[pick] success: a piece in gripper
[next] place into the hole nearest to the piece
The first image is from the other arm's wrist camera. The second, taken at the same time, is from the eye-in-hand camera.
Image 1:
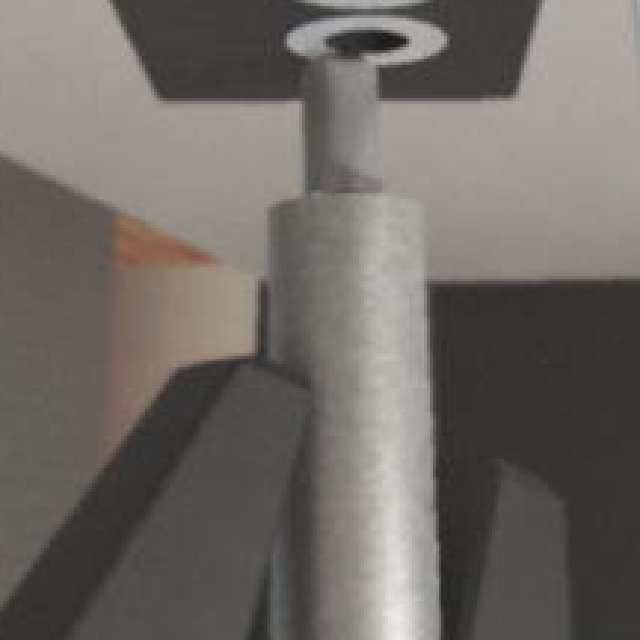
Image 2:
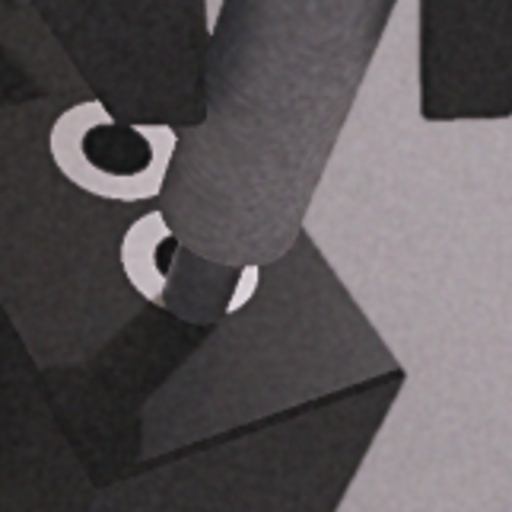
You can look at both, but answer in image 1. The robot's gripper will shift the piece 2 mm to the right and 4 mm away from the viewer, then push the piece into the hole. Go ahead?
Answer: No. That move goes the wrong way. Move the piece 2 mm to the right and 4 mm toward the viewer. Then guide it straight in.
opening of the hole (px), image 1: (366, 41)
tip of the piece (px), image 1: (339, 61)
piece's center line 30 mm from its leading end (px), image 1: (351, 493)
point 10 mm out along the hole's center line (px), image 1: (367, 180)
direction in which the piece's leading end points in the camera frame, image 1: [-0.03, -0.94, 0.35]
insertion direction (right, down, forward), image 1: [0.00, -0.94, 0.34]
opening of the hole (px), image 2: (190, 261)
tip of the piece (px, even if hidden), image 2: (193, 303)
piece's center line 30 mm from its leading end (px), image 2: (300, 22)
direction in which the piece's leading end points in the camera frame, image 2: [-0.27, 0.65, 0.71]
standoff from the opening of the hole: 0 mm
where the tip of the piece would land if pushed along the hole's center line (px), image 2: (192, 305)
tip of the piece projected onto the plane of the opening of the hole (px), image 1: (339, 58)
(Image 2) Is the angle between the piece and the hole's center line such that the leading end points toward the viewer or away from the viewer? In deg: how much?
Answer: toward, 1 degree
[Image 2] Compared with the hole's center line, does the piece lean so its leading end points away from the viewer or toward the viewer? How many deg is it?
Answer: toward, 1 degree
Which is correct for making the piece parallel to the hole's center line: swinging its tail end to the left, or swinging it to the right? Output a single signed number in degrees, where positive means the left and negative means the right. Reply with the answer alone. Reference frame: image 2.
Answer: 1
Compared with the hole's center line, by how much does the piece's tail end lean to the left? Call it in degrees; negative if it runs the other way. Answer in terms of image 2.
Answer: -1
